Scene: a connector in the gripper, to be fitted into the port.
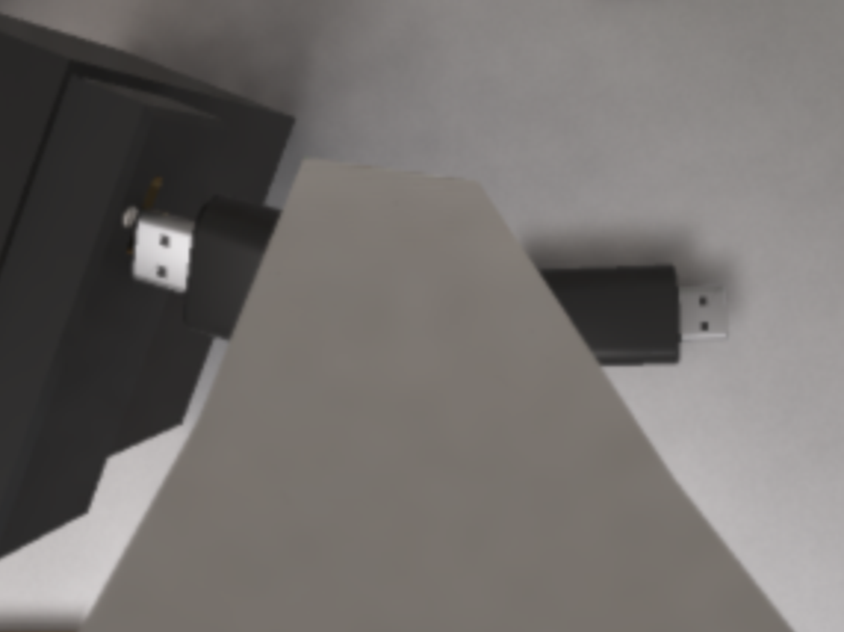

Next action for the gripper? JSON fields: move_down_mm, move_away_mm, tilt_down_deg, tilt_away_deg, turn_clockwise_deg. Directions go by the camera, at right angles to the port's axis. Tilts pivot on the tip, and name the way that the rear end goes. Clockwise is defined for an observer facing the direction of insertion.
{"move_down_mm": -2.8, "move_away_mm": -0.3, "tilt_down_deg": 7, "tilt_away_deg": 0, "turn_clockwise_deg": 23}
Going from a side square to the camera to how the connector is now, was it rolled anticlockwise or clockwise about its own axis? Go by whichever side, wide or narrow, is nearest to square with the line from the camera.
Anticlockwise
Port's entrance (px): [144, 215]
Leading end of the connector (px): [139, 243]
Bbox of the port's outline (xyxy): [127, 176, 160, 254]
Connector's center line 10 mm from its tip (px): [228, 268]
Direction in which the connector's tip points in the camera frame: [-0.95, -0.26, 0.18]
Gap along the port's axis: 0.5 mm
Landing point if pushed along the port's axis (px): [134, 241]
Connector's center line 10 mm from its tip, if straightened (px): [224, 278]
